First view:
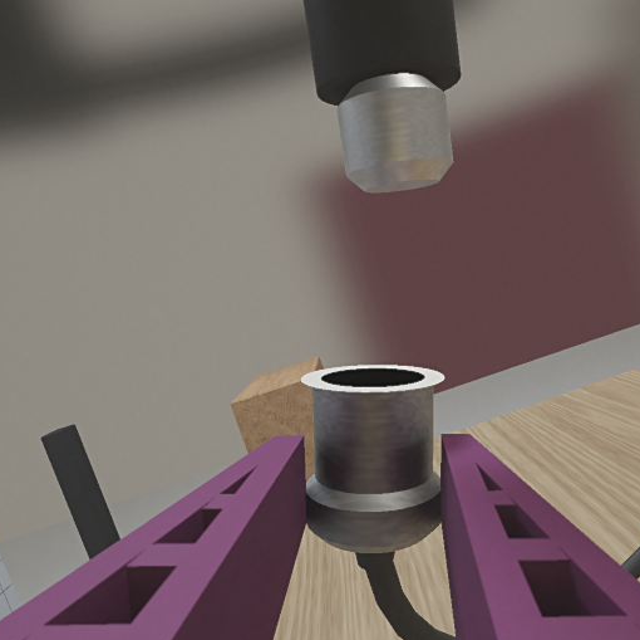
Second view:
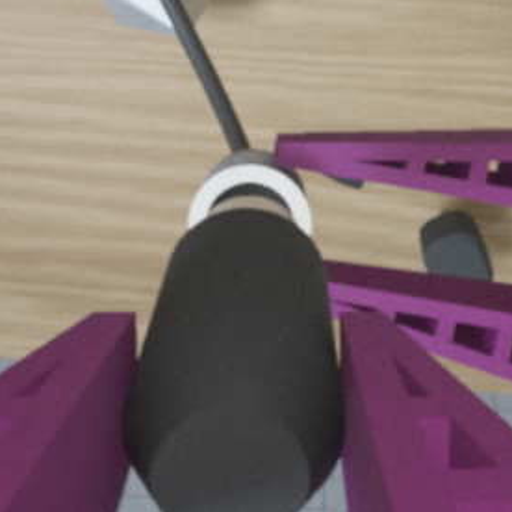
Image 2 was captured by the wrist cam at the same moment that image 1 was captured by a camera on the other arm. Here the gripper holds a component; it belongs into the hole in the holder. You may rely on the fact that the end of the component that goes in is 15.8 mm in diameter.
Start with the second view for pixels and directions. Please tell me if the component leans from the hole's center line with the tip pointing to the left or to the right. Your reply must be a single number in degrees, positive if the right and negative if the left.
0
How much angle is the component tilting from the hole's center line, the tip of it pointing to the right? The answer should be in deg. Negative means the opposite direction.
0
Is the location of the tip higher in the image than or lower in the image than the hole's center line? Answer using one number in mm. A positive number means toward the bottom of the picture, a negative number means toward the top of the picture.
-4.4
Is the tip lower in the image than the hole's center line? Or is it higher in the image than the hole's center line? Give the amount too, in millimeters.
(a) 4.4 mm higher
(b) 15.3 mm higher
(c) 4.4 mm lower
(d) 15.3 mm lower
a
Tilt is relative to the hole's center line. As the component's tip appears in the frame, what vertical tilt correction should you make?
Tip tilted down
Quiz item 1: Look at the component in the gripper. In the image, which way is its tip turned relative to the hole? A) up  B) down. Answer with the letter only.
A
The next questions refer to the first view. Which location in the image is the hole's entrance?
(373, 377)
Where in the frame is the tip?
(402, 186)
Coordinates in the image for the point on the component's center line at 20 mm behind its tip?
(383, 42)
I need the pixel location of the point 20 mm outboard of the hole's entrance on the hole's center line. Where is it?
(371, 245)
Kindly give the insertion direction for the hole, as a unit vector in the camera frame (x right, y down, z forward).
[0.00, 0.99, 0.12]
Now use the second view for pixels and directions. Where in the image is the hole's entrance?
(249, 225)
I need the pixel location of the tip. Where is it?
(249, 242)
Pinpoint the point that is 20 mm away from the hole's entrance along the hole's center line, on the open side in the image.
(245, 255)
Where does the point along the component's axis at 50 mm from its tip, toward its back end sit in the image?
(231, 459)
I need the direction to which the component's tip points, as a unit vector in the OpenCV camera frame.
[-0.02, -0.28, 0.96]
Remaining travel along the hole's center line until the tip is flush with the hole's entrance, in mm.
28.5 mm
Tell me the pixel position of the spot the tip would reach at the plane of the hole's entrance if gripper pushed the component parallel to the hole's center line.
(255, 201)
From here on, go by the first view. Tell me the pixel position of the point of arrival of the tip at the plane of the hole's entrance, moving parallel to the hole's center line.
(402, 377)
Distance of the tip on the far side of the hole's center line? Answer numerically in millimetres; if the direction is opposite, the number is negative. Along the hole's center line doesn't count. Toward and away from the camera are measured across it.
-0.4
